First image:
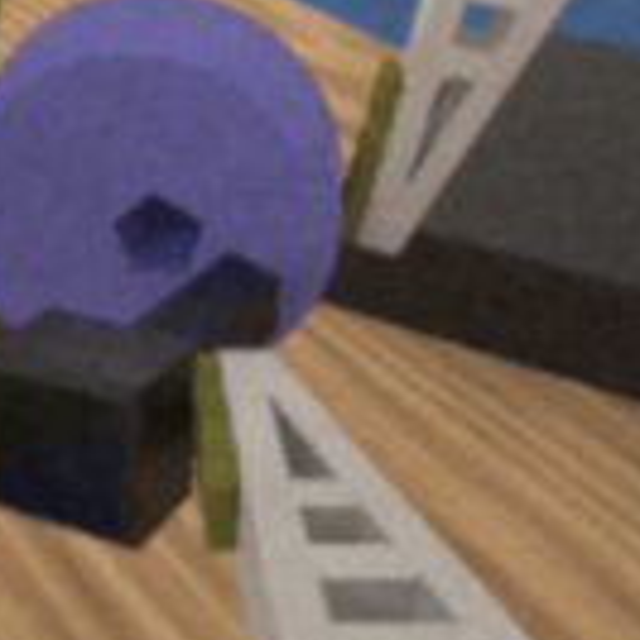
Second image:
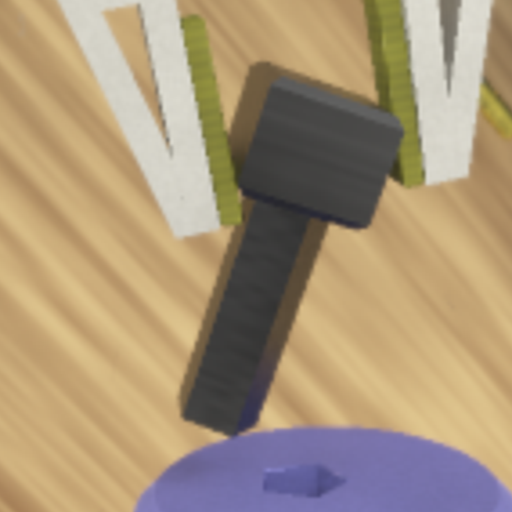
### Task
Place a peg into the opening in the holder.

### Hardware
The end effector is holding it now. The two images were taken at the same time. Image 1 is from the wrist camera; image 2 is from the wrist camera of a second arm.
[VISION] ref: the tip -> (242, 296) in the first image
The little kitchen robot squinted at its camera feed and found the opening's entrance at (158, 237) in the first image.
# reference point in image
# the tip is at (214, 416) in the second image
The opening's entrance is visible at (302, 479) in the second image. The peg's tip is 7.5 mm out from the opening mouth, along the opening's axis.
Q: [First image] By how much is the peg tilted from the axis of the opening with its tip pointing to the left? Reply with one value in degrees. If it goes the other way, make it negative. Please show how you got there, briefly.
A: Tip at (242, 296)
30 mm back along its center line: (100, 415)
If it were straight, that would be at (213, 472)
The difference has a component of 122.5 px to the left
At about 12.17 px/mm, that's 122.5 / 12.17 = 10.1 mm
Its back end leans asin(10.1 / 30) = 20° that way, so its tip points to the right
Final answer: -20
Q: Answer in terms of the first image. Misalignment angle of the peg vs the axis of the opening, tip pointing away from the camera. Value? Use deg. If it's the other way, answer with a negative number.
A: 3
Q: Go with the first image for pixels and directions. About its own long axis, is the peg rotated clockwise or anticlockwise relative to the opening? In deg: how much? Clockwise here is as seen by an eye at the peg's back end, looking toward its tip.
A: 13 degrees anticlockwise
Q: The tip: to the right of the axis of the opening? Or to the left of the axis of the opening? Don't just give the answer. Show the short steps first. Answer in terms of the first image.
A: Tip at (242, 296), opening at (158, 237)
Gap along the axis ≈ 7.5 mm
Pushed straight in, it lands at (247, 262)
Its miss has a component of 92.7 px to the right
Scale that way ≈ 9.43 px/mm
Offset = 92.7 / 9.43 = 9.8 mm
Final answer: Right
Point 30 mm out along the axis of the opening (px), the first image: (112, 389)
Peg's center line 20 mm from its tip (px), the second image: (271, 249)
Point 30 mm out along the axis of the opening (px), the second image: (301, 213)
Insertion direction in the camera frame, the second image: [0.00, 0.96, 0.27]
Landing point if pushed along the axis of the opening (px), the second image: (216, 479)
